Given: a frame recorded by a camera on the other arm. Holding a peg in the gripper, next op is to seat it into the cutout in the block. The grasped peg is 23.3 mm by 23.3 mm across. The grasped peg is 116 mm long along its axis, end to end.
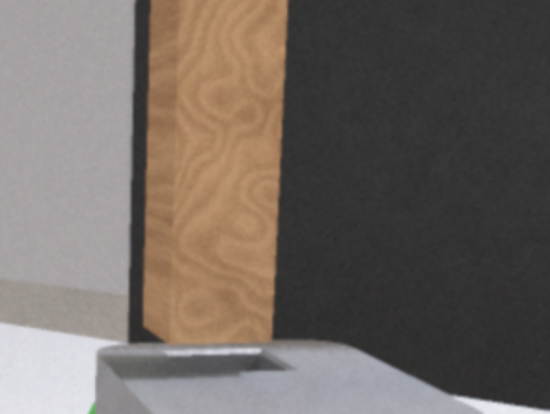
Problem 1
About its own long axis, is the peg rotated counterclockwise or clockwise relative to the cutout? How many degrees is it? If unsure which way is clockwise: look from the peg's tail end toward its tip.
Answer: counterclockwise, 1°
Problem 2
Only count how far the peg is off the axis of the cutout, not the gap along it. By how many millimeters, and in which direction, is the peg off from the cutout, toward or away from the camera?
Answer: 8.6 mm toward the camera
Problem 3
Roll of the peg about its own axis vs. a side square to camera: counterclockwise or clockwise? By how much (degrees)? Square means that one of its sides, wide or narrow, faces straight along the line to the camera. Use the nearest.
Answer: counterclockwise, 18°
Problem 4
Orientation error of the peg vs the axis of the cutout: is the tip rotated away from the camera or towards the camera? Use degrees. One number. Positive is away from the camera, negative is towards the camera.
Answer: 0
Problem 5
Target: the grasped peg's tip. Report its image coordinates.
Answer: (205, 333)
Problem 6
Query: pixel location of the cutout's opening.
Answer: (228, 360)
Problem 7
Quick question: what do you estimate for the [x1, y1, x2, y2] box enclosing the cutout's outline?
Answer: [167, 349, 292, 372]
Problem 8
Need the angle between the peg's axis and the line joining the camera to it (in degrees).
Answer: 80°
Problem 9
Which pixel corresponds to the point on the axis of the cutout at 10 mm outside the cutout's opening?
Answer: (230, 318)
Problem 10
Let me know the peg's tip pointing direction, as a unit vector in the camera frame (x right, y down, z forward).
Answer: [-0.03, 0.98, 0.21]
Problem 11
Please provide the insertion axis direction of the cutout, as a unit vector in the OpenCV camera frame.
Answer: [-0.03, 0.98, 0.21]
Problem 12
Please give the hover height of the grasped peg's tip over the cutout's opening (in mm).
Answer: 7.8 mm
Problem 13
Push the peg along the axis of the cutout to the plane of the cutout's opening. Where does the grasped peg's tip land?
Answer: (204, 366)
